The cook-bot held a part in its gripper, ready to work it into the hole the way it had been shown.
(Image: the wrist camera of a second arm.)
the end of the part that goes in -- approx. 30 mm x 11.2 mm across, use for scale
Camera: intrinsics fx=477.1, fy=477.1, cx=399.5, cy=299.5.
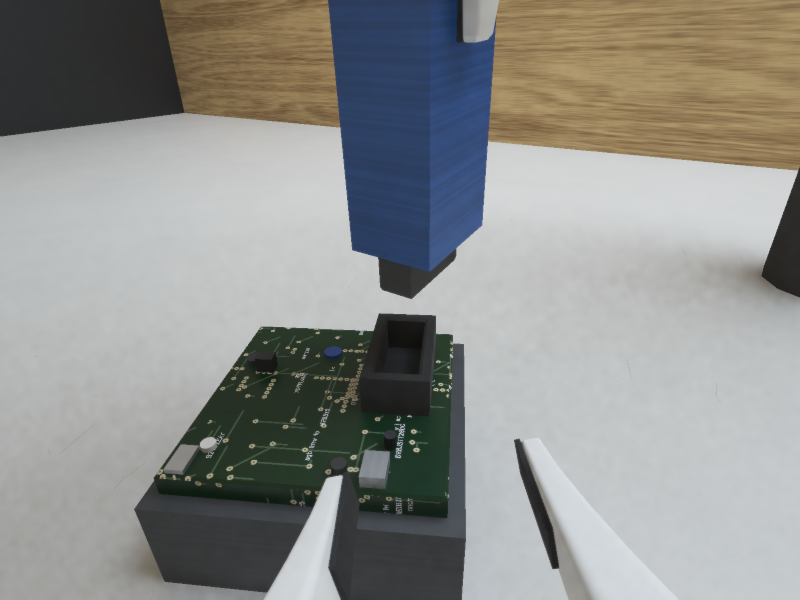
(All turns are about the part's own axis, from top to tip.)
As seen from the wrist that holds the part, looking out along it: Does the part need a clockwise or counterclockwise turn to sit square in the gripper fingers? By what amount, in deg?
Counterclockwise, 2°
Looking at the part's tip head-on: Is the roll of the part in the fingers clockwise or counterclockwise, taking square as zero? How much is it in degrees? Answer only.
Counterclockwise, 2°
